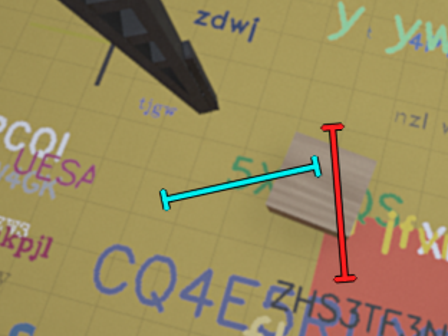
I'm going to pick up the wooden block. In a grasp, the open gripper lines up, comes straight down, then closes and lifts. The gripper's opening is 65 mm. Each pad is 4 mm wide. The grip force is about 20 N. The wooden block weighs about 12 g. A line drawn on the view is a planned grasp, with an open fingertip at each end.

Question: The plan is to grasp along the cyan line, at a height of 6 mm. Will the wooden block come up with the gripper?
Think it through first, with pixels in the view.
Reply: Open fingertips: [164, 199] and [316, 166]
Way in: a finger hits the wooden block at [319, 154].
Answer: No
